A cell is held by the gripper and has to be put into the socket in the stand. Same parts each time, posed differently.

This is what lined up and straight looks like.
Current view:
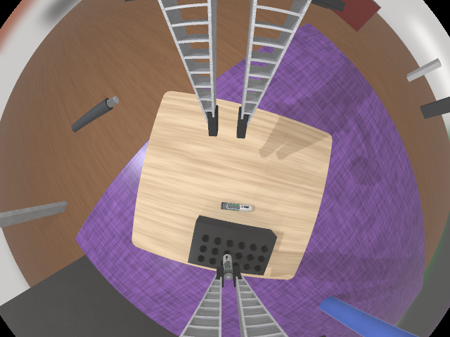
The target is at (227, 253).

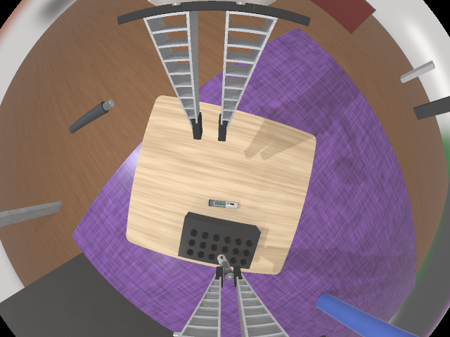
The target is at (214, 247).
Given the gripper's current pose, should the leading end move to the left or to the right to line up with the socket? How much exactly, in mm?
9.4 mm left
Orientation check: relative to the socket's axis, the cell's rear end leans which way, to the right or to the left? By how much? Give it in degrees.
10° right
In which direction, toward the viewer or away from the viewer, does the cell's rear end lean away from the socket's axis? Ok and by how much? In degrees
0°
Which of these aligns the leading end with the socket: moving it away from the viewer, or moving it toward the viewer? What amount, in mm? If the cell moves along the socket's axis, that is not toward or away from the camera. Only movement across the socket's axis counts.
1.1 mm toward
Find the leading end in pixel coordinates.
(221, 257)

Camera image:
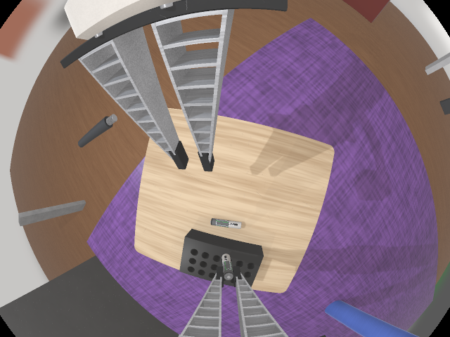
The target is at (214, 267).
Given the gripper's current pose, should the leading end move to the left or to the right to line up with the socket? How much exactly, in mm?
11.5 mm left
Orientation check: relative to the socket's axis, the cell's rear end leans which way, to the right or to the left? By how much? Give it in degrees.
10° right
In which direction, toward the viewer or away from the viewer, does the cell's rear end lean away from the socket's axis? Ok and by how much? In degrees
3° toward
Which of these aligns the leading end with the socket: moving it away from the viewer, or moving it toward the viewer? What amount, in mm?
29.8 mm away
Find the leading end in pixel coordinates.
(225, 257)

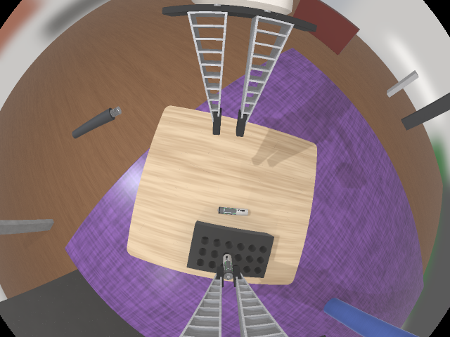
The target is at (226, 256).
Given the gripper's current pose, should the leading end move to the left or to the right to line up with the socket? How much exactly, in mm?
0.4 mm left
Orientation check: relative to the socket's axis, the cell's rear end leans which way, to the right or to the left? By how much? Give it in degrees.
7° left
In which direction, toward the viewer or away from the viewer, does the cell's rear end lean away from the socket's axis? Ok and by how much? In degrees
8° away
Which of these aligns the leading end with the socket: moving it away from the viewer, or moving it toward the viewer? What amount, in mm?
1.3 mm away
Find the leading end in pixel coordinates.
(227, 257)
